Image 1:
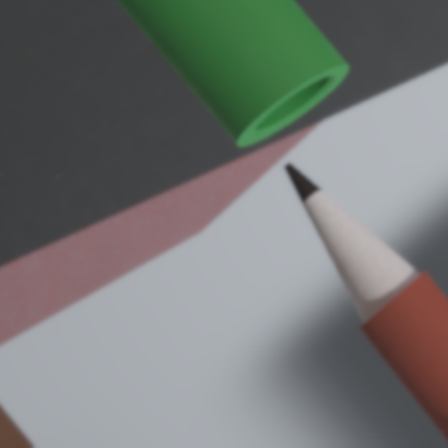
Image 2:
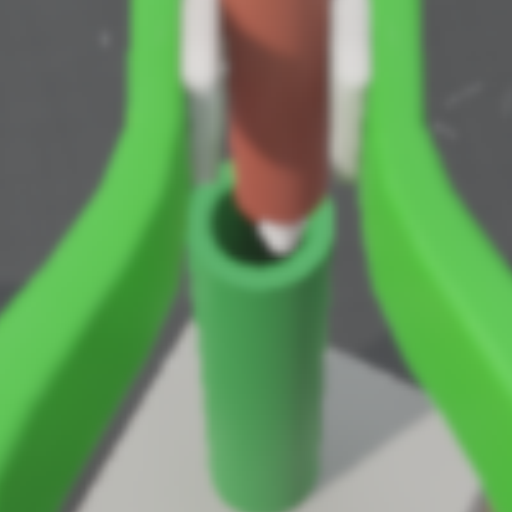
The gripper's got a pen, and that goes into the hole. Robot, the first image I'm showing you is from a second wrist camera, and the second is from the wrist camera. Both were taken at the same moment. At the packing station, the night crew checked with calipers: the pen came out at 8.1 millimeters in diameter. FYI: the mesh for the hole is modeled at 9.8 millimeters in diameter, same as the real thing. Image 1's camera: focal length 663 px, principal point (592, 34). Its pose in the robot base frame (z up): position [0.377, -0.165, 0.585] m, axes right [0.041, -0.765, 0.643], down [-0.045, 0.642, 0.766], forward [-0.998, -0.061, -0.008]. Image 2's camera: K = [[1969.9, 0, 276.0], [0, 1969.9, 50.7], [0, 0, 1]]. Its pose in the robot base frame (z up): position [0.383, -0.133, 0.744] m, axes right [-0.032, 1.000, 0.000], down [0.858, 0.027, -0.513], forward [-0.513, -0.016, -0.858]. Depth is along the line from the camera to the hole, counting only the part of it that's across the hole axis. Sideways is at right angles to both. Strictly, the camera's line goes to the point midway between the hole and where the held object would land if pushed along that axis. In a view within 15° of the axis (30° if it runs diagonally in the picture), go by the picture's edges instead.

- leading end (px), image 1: (286, 164)
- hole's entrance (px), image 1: (295, 105)
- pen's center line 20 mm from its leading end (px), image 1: (404, 313)
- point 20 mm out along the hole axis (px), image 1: (406, 237)
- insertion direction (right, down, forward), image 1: [-0.64, -0.77, 0.01]
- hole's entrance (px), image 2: (260, 220)
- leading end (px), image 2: (284, 255)
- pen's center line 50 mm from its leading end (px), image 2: (276, 16)
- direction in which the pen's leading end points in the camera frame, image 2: [0.02, 0.44, 0.90]
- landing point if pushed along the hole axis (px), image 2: (284, 279)
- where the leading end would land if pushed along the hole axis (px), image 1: (253, 124)

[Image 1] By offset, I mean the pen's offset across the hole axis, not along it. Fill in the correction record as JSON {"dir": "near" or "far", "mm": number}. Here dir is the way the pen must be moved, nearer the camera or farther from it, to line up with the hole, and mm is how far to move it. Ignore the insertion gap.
{"dir": "far", "mm": 5.0}

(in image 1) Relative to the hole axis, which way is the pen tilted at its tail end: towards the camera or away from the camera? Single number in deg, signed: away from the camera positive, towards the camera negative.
-5

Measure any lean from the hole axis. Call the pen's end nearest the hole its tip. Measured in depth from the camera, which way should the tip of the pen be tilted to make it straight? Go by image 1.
Toward the camera

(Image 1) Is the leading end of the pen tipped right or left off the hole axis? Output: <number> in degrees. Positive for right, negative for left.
+1

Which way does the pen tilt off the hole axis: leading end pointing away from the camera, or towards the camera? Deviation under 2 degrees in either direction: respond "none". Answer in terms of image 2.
away

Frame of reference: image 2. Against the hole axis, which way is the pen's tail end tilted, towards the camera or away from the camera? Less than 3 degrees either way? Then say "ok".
towards
